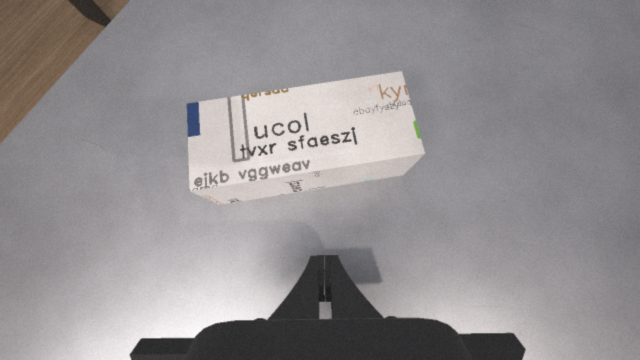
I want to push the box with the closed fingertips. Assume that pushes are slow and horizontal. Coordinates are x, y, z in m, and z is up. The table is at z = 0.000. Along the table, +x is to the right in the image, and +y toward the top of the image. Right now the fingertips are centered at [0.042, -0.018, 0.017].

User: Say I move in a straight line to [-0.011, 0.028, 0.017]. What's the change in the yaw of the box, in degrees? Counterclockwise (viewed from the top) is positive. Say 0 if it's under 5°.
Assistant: -16

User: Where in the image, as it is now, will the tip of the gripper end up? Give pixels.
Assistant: [216, 166]

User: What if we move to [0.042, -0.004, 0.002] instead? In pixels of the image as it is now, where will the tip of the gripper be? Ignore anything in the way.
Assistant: [324, 233]

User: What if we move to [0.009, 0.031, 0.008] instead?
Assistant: [260, 165]

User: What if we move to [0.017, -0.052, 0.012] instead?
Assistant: [267, 342]
